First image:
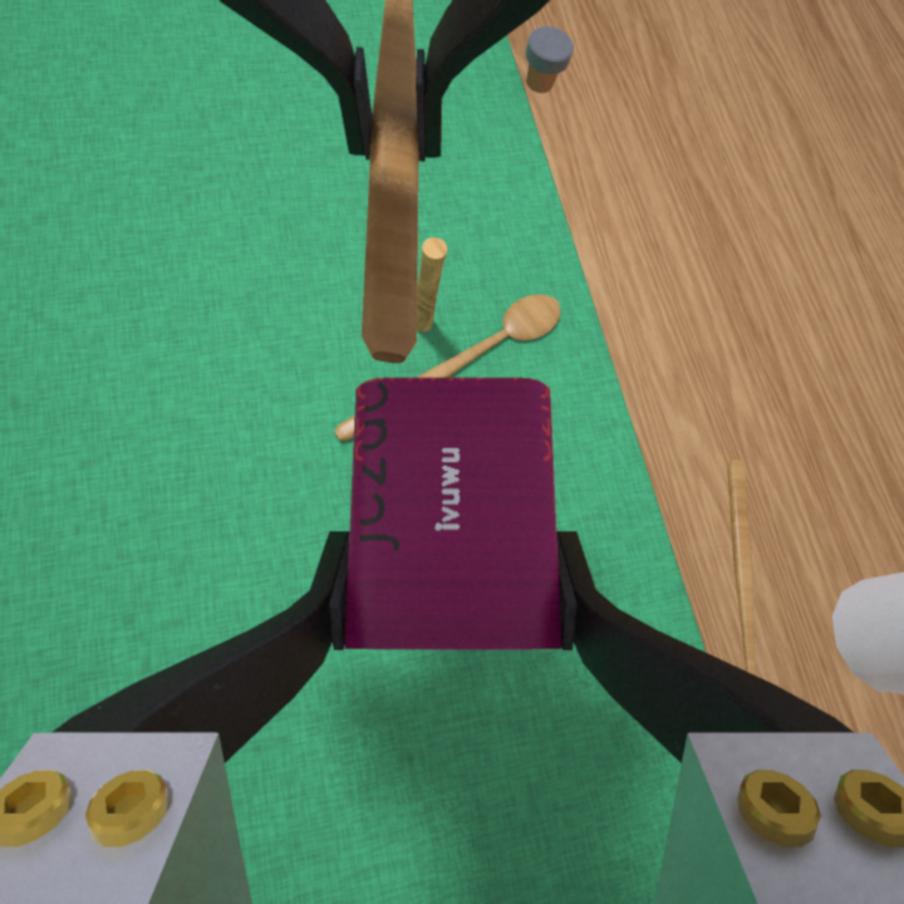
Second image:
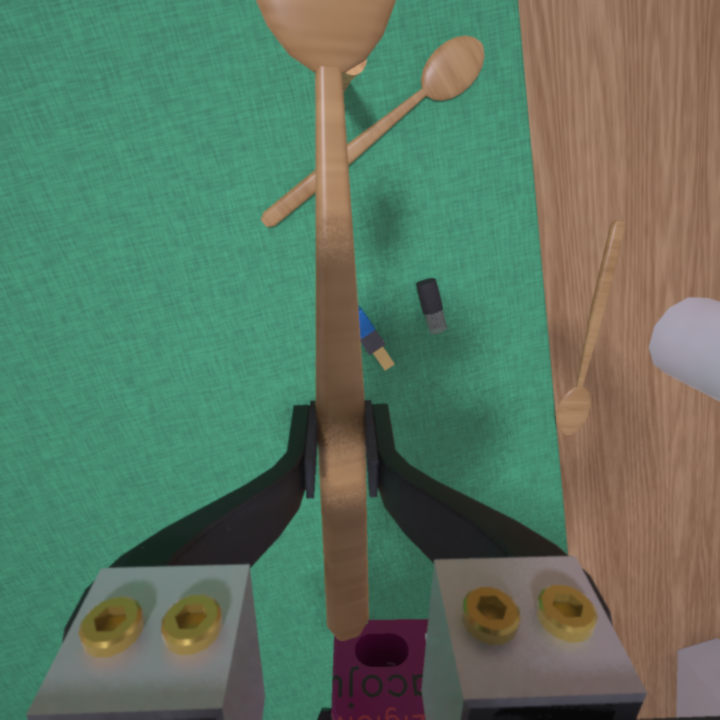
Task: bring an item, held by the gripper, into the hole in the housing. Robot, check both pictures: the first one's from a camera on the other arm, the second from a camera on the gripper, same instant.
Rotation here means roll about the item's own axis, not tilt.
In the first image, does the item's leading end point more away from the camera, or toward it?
toward
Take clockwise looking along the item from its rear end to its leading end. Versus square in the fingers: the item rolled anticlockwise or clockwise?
anticlockwise
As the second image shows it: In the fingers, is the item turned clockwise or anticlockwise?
anticlockwise
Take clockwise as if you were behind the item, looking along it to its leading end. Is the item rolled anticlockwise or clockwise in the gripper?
anticlockwise
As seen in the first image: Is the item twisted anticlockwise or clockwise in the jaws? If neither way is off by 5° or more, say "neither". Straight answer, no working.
clockwise
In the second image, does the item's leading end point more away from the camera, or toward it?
away
